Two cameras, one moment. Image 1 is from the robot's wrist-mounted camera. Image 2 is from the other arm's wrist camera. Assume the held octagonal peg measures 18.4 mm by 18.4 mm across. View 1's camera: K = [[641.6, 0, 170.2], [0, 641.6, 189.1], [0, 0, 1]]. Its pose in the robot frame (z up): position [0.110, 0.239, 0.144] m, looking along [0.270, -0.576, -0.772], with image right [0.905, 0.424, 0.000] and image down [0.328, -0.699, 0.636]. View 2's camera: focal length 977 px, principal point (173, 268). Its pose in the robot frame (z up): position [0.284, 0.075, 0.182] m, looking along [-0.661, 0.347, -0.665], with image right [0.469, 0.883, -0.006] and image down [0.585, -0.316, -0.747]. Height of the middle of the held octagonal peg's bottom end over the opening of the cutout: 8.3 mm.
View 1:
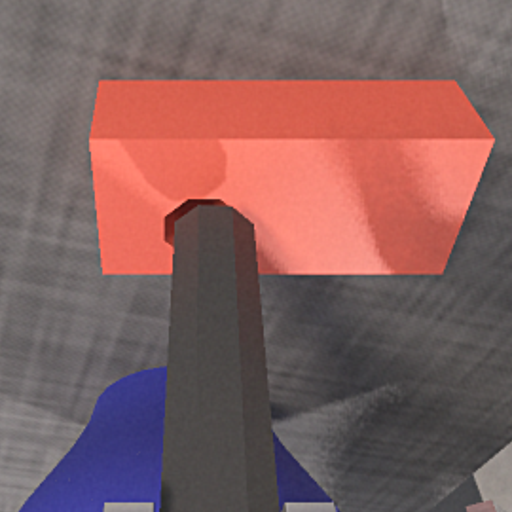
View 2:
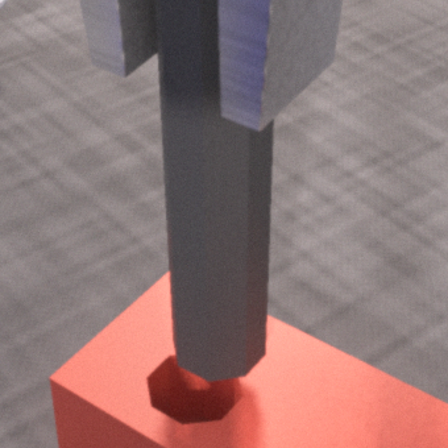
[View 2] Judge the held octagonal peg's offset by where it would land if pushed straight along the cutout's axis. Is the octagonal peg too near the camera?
No
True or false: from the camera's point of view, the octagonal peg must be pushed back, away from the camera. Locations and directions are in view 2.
False
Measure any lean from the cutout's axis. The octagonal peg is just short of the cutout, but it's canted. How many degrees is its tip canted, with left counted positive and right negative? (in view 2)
-1.9°
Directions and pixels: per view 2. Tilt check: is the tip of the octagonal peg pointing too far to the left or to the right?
right
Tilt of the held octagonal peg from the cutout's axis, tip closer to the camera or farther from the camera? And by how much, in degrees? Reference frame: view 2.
1.3° closer
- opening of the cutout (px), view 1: (203, 229)
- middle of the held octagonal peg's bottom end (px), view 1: (213, 235)
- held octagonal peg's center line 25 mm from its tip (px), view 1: (215, 319)
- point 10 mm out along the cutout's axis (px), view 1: (204, 257)
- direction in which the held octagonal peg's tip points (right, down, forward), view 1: [0.04, -0.63, 0.77]
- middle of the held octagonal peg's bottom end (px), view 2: (218, 347)
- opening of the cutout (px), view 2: (194, 386)
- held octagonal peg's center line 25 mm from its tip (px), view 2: (217, 254)
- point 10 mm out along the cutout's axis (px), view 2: (194, 354)
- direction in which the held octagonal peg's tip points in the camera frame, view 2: [0.04, 0.76, 0.65]
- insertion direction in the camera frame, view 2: [0.01, 0.75, 0.66]
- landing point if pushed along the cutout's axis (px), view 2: (217, 374)
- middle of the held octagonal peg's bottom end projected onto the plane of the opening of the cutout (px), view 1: (211, 211)
